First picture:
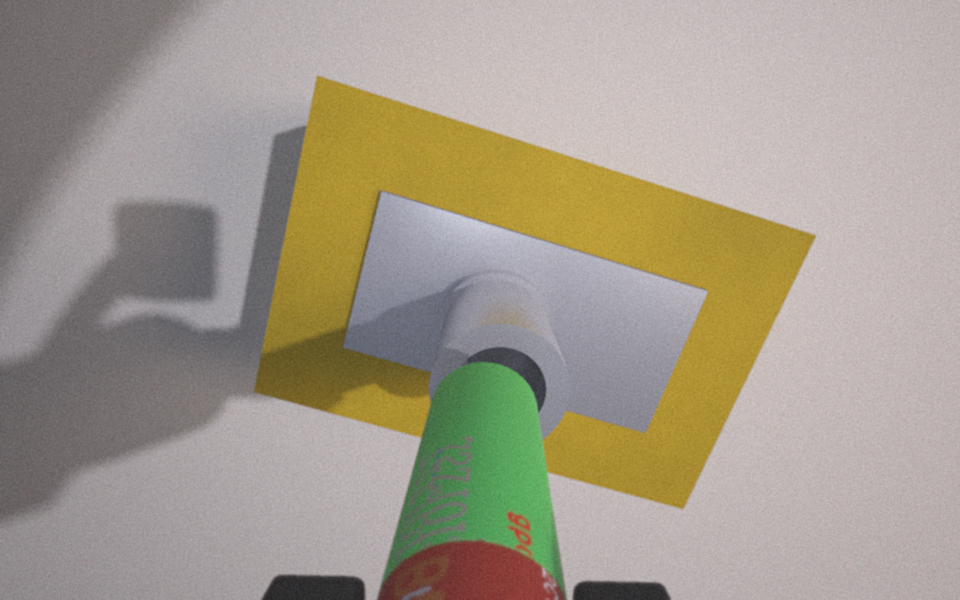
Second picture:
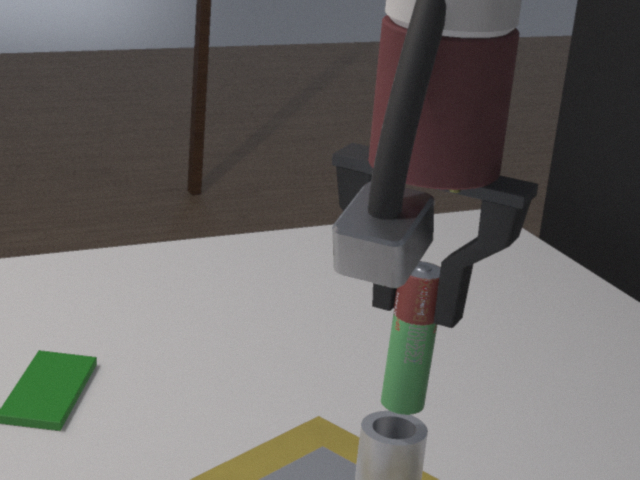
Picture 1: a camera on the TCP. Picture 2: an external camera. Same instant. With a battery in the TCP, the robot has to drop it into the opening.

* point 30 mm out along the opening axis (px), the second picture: (401, 372)
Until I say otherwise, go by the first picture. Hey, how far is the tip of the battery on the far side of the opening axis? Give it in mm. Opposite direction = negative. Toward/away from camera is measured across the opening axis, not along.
-3.5
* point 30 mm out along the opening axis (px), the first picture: (504, 467)
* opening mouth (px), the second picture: (394, 427)
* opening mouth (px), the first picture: (499, 390)
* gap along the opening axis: 15.8 mm
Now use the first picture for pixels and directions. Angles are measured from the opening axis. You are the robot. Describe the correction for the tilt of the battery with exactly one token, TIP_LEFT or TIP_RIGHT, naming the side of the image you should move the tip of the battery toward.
TIP_LEFT
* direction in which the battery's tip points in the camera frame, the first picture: [0.03, -0.27, 0.96]
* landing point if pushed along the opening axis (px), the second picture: (398, 432)
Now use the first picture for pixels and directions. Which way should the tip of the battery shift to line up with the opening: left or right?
right
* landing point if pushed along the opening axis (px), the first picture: (483, 377)
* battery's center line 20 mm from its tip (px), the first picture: (480, 471)
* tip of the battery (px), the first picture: (483, 410)
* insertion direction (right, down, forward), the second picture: [-0.08, 0.92, 0.38]
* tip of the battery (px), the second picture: (402, 403)
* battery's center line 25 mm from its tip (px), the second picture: (409, 357)
